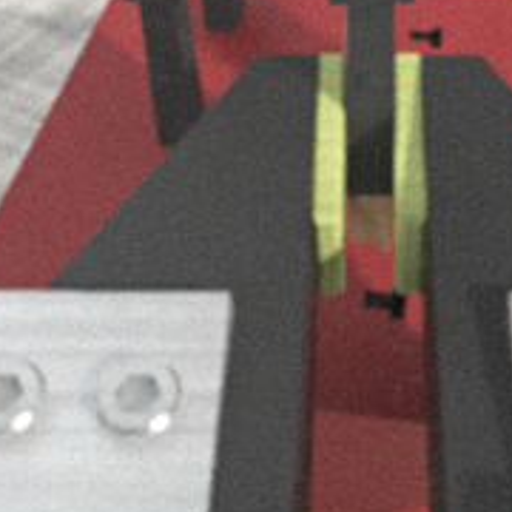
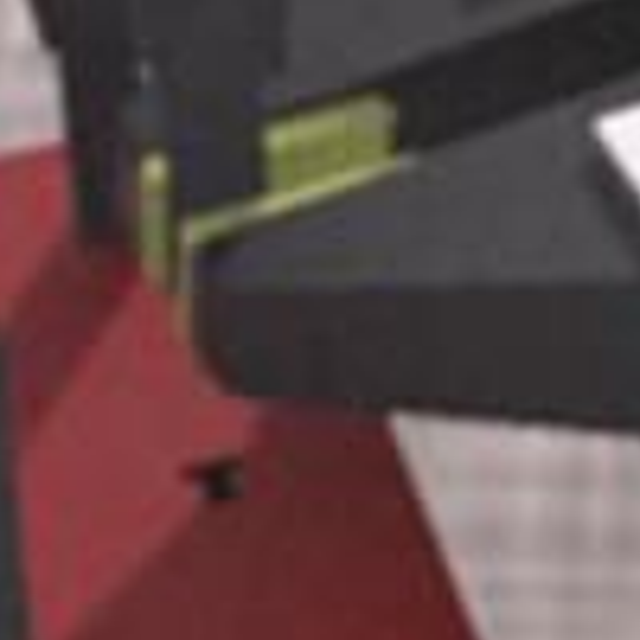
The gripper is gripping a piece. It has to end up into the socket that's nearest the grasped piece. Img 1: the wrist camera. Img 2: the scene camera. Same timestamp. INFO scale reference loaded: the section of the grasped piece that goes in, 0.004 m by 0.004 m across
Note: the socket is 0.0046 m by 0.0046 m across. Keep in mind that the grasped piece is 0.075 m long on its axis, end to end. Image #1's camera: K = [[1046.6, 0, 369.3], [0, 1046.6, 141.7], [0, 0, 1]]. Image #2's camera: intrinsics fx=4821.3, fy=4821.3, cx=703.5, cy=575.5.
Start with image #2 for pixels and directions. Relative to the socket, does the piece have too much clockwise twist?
No.
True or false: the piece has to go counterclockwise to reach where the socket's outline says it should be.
False.
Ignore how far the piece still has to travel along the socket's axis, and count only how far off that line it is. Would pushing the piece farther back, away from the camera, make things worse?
No
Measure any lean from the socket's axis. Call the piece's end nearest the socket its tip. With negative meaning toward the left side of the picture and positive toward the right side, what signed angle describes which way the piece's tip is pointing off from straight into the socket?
-3°
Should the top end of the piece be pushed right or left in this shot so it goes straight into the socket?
Left.
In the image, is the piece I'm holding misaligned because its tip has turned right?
No
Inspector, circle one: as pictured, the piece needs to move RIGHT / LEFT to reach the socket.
Left
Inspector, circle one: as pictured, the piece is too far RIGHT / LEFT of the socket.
Right
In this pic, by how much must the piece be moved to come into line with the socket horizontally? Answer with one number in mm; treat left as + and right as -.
+1.8 mm
